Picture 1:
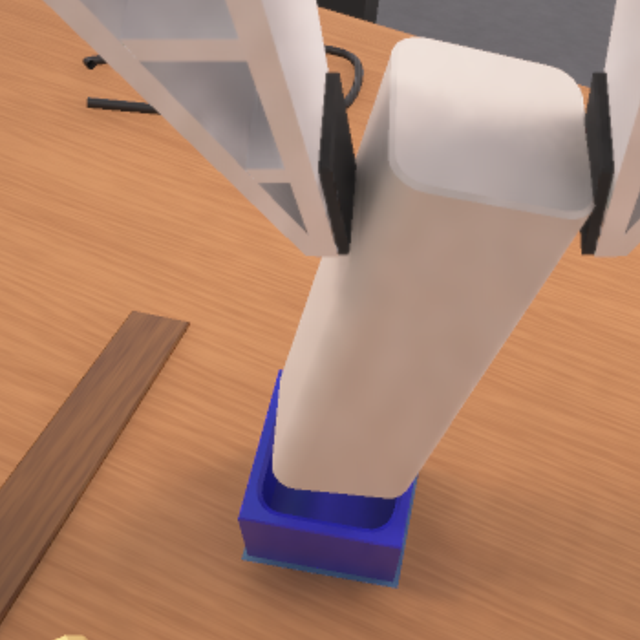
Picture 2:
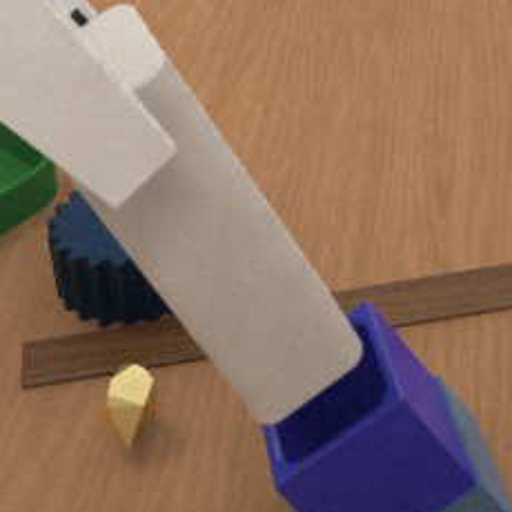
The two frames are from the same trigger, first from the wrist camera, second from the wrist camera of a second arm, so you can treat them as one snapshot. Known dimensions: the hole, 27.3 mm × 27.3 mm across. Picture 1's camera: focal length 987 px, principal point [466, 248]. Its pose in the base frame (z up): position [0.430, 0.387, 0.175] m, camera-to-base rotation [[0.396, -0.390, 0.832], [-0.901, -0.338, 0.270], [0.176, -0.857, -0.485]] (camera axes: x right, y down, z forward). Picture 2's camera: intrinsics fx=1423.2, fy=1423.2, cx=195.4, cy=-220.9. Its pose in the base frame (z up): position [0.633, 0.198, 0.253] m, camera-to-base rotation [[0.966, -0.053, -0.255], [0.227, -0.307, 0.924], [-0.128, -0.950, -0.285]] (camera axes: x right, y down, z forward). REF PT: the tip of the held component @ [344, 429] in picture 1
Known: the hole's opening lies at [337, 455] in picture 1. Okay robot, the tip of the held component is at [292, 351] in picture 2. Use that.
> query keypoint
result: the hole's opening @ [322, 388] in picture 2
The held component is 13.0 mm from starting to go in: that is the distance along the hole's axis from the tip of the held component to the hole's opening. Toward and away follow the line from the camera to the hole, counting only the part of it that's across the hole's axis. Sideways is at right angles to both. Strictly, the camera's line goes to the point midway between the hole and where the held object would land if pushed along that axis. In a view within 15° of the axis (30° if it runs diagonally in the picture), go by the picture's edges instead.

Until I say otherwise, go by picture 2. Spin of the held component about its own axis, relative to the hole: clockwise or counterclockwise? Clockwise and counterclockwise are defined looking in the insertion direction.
counterclockwise
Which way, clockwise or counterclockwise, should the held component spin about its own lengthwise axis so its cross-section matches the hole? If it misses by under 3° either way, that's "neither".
clockwise
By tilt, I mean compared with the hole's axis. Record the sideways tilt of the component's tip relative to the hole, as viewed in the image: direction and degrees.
Left, 4°
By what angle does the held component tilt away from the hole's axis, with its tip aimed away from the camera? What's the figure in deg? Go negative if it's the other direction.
12
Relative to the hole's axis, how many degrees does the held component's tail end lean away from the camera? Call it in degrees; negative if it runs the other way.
-12
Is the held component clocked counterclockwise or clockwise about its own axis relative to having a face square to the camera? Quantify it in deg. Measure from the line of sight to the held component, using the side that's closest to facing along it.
clockwise, 5°
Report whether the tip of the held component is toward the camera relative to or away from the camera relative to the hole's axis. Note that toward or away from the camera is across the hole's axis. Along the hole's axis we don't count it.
toward
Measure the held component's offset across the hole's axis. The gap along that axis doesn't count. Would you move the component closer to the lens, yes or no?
No
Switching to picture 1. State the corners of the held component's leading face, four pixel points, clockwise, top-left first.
[284, 364], [408, 380], [406, 498], [273, 484]
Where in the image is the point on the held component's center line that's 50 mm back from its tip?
[410, 292]
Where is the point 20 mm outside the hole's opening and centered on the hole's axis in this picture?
[338, 419]
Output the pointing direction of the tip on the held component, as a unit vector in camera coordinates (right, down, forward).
[-0.31, 0.58, 0.76]
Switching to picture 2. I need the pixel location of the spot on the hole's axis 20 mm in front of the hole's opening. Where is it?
[270, 329]
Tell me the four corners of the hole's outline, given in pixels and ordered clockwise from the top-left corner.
[263, 381], [359, 314], [388, 396], [283, 469]
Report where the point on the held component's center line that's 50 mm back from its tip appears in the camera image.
[185, 205]
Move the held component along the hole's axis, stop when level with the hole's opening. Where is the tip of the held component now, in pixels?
[326, 390]
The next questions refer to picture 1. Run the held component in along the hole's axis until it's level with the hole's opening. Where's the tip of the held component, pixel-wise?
[343, 452]
